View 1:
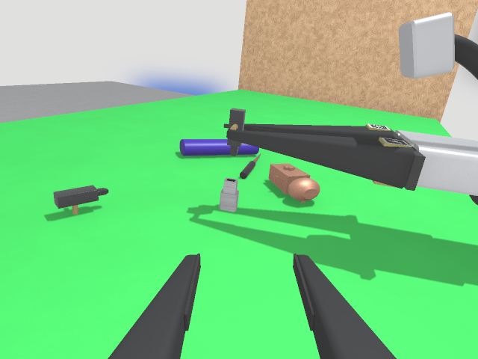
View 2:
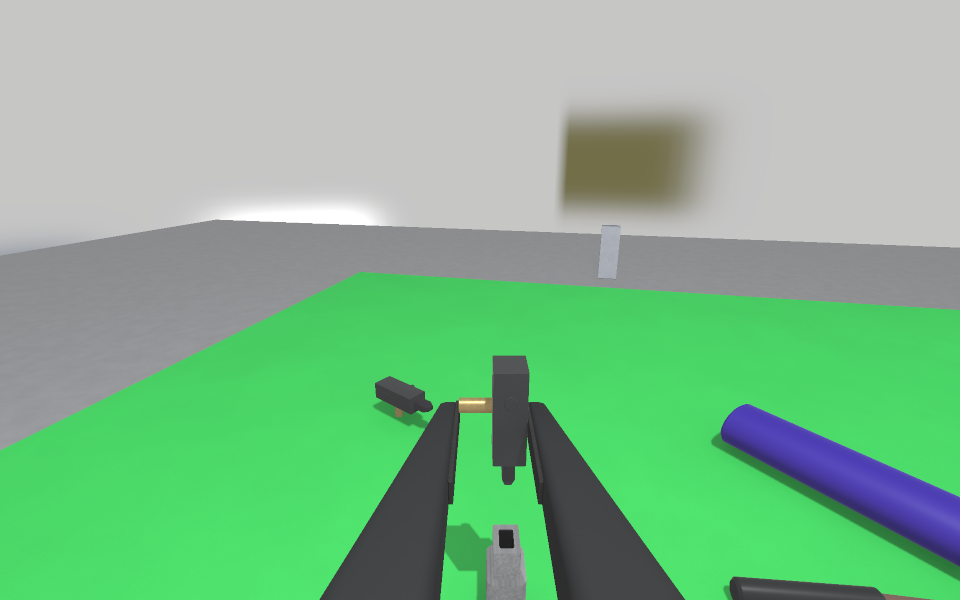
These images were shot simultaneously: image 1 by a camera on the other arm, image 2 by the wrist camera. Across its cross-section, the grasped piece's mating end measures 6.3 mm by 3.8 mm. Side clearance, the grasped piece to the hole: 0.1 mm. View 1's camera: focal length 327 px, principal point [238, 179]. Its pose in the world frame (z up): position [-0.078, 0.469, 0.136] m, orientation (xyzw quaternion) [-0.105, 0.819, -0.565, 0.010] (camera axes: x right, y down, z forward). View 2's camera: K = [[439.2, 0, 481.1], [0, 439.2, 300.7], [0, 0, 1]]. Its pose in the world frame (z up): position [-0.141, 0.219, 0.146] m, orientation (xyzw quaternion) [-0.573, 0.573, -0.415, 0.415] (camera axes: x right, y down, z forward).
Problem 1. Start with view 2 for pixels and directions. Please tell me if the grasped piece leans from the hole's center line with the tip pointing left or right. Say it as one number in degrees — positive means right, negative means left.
0.0
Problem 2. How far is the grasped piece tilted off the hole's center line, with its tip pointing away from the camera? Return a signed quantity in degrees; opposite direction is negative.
0.0
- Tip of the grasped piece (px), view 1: [233, 155]
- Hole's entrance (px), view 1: [231, 180]
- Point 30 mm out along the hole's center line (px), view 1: [234, 146]
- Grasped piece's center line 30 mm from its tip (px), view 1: [237, 120]
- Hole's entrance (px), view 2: [506, 538]
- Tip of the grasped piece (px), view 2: [507, 480]
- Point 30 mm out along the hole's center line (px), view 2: [508, 458]
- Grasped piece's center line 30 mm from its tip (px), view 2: [509, 391]
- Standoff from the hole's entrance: 22.0 mm
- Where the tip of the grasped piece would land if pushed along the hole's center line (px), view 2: [506, 538]
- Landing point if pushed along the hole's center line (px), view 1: [231, 180]
